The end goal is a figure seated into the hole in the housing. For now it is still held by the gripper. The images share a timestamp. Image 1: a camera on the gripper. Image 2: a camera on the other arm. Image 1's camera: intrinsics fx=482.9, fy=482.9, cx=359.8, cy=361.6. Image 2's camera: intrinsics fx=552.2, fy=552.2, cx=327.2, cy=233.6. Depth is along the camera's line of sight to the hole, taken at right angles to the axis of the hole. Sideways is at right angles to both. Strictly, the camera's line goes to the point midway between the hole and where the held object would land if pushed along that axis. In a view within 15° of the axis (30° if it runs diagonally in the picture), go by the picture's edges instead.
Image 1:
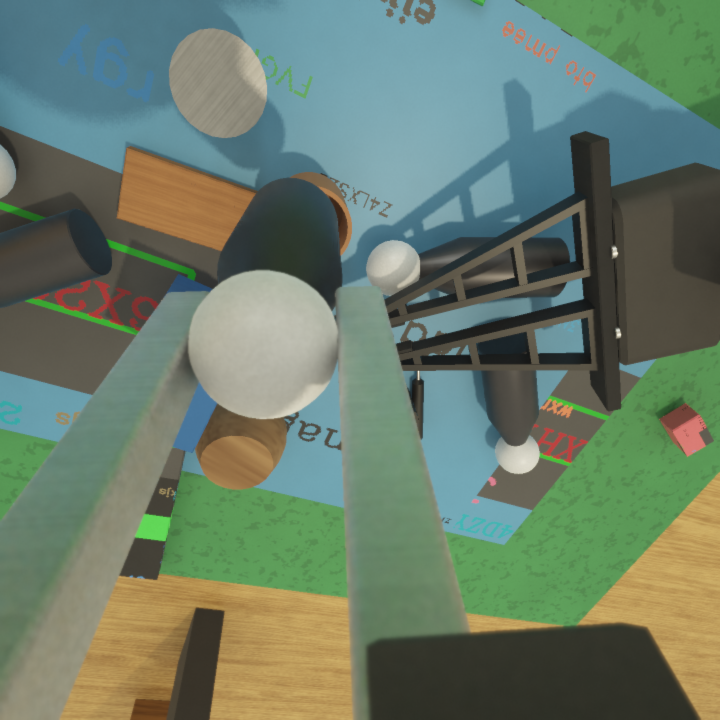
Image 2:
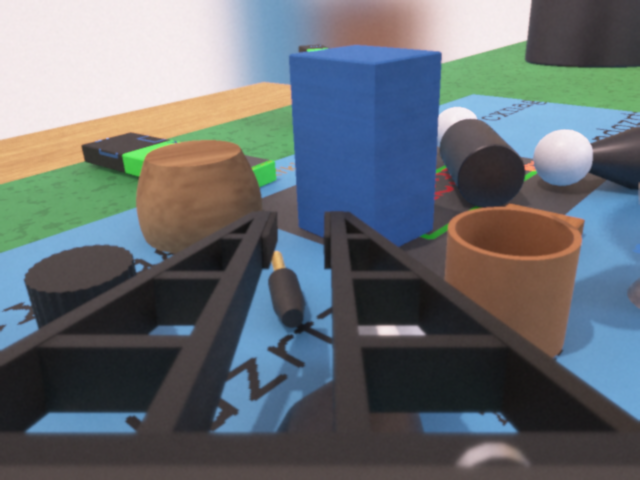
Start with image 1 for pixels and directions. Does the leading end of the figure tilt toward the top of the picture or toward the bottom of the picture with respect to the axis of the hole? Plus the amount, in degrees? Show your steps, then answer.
Leading end at [292, 225]
50 mm back along its center line: [278, 287]
If it were straight, that would be at [289, 286]
The difference has a component of 0.3 px toward the bottom of the picture
At about 4.44 px/mm, that's 0.3 / 4.44 = 0.1 mm
Its rear end leans asin(0.1 / 50) = 0° that way
=> 0°

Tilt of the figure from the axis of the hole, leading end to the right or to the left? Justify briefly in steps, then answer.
Leading end at [292, 225]
50 mm back along its center line: [278, 287]
If it were straight, that would be at [289, 286]
The difference has a component of 11.1 px to the left
At about 4.75 px/mm, that's 11.1 / 4.75 = 2.3 mm
Its rear end leans asin(2.3 / 50) = 3° that way, so its leading end points to the right
=> right

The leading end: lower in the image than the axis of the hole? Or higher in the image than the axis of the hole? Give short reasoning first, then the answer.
Leading end at [292, 225], hole at [311, 228]
Gap along the axis ≈ 40.0 mm
Pushed straight in, it lands at [293, 196]
Its miss has a component of 32.2 px toward the top of the picture
Scale that way ≈ 2.69 px/mm
Offset = 32.2 / 2.69 = 12.0 mm
=> higher

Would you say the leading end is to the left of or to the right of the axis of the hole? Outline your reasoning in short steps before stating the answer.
Leading end at [292, 225], hole at [311, 228]
Gap along the axis ≈ 40.0 mm
Pushed straight in, it lands at [293, 196]
Its miss has a component of 15.2 px to the left
Scale that way ≈ 2.65 px/mm
Offset = 15.2 / 2.65 = 5.7 mm
=> left

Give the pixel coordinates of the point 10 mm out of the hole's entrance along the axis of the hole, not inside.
[311, 235]

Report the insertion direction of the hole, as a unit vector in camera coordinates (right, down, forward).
[-0.11, -0.50, 0.86]

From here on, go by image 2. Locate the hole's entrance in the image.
[512, 230]

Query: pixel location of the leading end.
[588, 62]

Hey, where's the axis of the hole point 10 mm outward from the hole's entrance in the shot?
[517, 193]

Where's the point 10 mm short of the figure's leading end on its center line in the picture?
[595, 14]

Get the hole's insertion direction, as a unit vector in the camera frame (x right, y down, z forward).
[0.03, 0.91, 0.42]

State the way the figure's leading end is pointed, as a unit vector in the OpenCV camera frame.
[0.02, 0.93, 0.38]

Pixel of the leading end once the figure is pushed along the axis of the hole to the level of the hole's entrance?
[562, 226]
